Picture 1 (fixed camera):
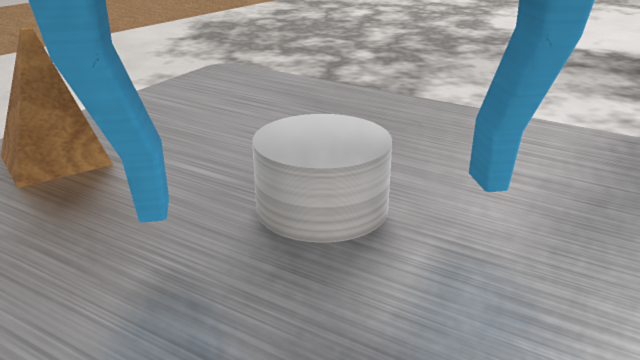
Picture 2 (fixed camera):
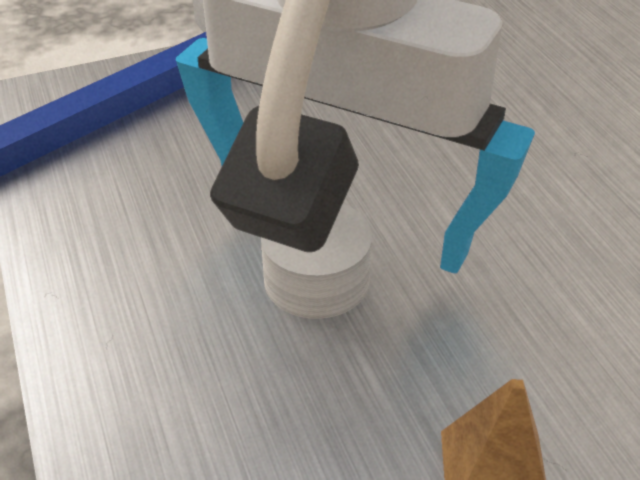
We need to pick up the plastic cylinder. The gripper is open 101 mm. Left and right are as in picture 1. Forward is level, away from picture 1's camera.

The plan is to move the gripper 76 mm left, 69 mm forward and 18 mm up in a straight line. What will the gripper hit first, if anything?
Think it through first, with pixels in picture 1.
Path of the gripper's tip: [328, 194] to [143, 76]
Height above the table: 17 mm to 36 mm
After 41 mm, a finger hits the plastic cylinder at [385, 130].
Answer: The plastic cylinder
